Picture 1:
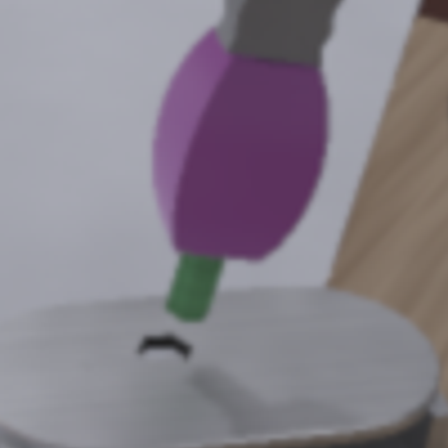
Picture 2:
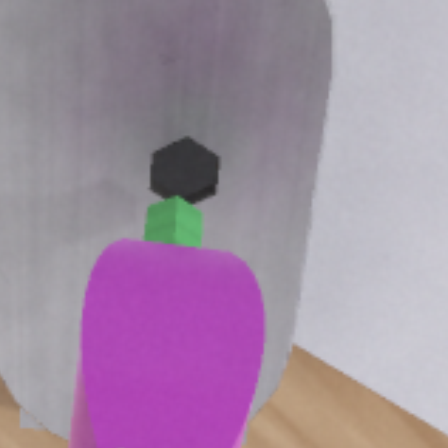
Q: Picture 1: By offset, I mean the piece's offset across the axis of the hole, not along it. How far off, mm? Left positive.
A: -2.3 mm
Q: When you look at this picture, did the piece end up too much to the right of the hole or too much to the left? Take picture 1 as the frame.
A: right
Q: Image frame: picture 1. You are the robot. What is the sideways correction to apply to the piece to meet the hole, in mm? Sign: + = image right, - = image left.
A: -2.3 mm
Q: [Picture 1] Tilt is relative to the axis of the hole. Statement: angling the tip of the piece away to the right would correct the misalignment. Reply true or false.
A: true
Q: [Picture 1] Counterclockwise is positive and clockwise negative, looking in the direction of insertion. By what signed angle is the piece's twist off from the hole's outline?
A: -4°
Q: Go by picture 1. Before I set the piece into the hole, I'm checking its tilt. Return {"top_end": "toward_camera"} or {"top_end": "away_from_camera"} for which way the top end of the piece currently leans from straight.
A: {"top_end": "away_from_camera"}
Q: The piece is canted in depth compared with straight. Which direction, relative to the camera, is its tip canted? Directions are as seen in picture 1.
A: Toward the camera
